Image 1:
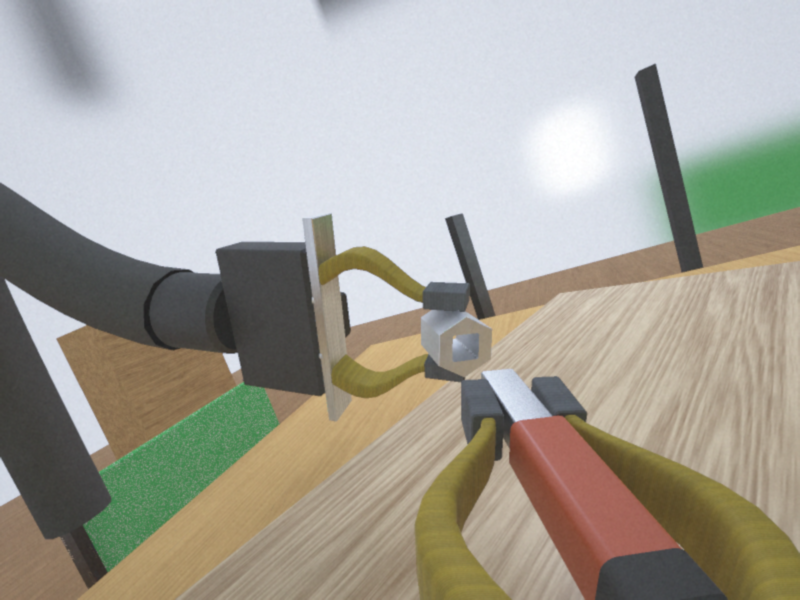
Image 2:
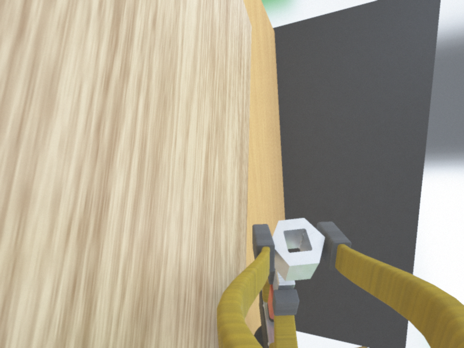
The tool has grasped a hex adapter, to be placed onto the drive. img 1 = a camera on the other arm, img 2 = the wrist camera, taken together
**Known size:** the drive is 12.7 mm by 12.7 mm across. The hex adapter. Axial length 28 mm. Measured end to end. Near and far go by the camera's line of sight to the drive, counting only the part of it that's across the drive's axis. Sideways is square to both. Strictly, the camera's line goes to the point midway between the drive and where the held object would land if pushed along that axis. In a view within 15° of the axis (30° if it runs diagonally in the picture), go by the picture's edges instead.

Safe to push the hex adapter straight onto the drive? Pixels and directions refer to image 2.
No. Tilt the hex adapter's rear end 8° away from the camera, pivoting on its leading end. Move the hex adapter 2 mm left and 2 mm away from the camera. Then push it straight on.
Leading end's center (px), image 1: x=465, y=347
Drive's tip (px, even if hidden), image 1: x=495, y=383
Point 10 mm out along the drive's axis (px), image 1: x=487, y=371
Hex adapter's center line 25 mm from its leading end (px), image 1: x=446, y=330
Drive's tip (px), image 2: x=285, y=275
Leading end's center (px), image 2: x=292, y=258
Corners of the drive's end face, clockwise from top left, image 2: x=276, y=269, x=290, y=268, x=293, y=282, x=279, y=283
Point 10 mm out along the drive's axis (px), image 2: x=286, y=269
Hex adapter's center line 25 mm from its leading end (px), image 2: x=296, y=242
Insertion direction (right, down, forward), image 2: [0.07, 0.75, 0.66]
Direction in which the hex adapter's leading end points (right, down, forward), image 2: [0.12, 0.66, 0.74]
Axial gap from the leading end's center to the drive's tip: 32 mm
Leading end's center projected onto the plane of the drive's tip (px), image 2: x=286, y=279
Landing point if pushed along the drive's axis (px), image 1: x=489, y=382
